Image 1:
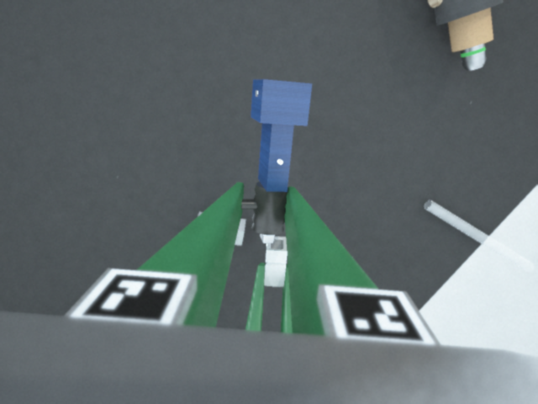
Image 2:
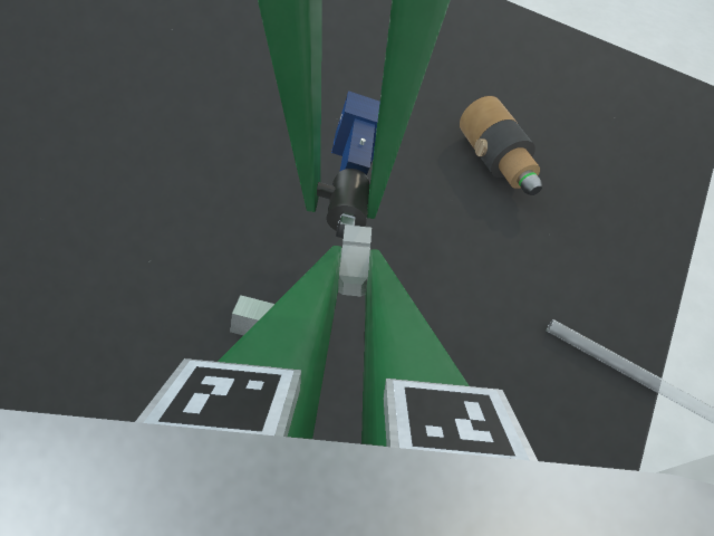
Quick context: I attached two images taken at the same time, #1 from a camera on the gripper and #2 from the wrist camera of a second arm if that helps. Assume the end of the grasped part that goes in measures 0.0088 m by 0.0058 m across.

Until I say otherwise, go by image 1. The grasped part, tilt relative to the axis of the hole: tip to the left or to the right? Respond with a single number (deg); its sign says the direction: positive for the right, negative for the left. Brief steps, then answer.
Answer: Tip at x=267, y=239
50 mm back along its center line: x=275, y=142
If it were straight, that would be at x=273, y=144
The difference has a component of 1.6 px to the right
At about 2.19 px/mm, that's 1.6 / 2.19 = 0.7 mm
Its back end leans asin(0.7 / 50) = 1° that way, so its tip points to the left
Answer: -1
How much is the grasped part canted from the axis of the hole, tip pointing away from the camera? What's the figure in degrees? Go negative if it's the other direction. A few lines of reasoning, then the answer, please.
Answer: Tip at x=267, y=239
50 mm back along its center line: x=275, y=142
If it were straight, that would be at x=273, y=144
The difference has a component of 3.7 px further from the camera
At about 0.61 px/mm, that's 3.7 / 0.61 = 6.1 mm
Its back end leans asin(6.1 / 50) = 7° that way, so its tip points nearer to the camera
Answer: -7
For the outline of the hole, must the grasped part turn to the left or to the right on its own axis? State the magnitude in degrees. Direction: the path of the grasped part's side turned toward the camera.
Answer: 13° left
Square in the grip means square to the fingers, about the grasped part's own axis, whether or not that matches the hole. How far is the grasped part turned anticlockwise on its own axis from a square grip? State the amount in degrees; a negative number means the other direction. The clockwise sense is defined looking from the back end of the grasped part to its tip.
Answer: 13
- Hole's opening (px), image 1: x=276, y=243
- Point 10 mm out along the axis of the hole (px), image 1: x=278, y=226
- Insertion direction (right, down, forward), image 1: [-0.06, 0.90, 0.43]
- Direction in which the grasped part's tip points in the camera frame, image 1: [-0.08, 0.94, 0.32]
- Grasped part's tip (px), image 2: x=344, y=231
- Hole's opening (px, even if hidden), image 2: x=357, y=236
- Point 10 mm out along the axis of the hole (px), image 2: x=359, y=215
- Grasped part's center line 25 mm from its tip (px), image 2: x=351, y=188
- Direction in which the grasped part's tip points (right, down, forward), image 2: [-0.09, 0.79, -0.61]
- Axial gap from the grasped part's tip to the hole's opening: 1.7 mm
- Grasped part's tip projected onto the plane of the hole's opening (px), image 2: x=344, y=235
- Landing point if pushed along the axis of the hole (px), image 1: x=266, y=242
